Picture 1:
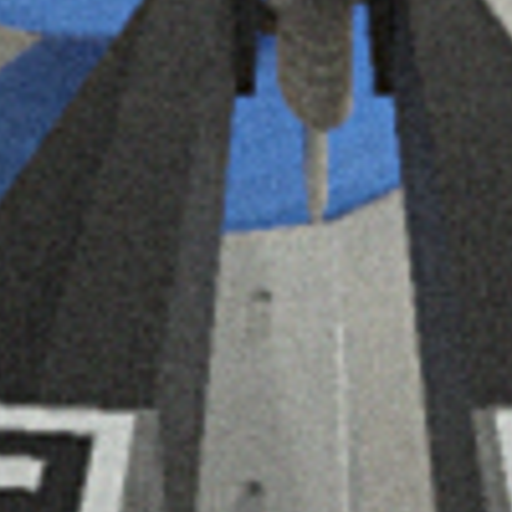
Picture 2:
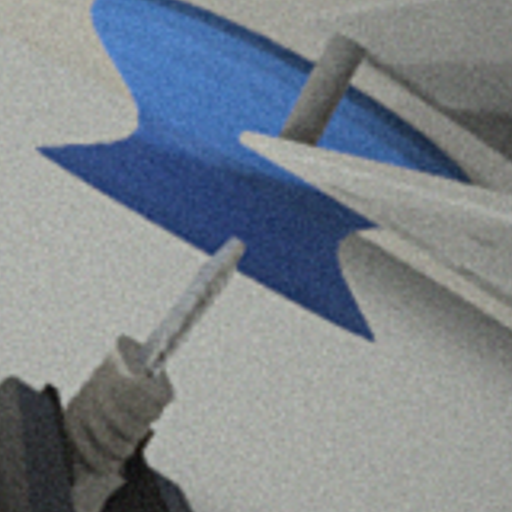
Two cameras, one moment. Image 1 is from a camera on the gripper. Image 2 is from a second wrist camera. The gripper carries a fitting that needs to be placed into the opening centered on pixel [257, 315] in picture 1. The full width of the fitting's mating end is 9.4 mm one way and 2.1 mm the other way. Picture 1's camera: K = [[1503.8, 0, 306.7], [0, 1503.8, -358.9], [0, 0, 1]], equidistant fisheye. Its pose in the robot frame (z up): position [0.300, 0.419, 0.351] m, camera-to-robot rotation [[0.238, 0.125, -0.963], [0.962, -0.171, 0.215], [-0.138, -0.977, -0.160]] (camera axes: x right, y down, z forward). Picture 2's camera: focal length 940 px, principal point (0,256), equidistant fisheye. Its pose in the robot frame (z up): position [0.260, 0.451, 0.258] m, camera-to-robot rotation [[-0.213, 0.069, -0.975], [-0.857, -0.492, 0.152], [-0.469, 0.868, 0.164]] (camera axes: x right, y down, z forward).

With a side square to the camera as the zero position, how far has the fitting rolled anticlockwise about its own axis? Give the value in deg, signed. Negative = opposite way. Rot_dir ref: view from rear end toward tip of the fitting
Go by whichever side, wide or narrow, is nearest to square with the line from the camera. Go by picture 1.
6

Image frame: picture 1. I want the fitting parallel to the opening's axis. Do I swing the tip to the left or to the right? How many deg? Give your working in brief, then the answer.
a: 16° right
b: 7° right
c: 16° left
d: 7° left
Tip at (314,218)
20 mm back along its center line: (313,63)
If it were straight, that would be at (289,64)
The difference has a component of 24.0 px to the right
At about 9.15 px/mm, that's 24.0 / 9.15 = 2.6 mm
Its rear end leans asin(2.6 / 20) = 7° that way, so its tip points to the left
Answer: b
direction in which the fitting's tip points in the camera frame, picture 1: [0.01, 0.99, 0.16]
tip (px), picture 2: (239,241)
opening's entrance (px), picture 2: (350,194)
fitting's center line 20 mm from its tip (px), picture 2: (136,377)
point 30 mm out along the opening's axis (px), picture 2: (221,418)
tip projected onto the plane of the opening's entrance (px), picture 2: (285,157)
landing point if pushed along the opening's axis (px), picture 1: (327,295)
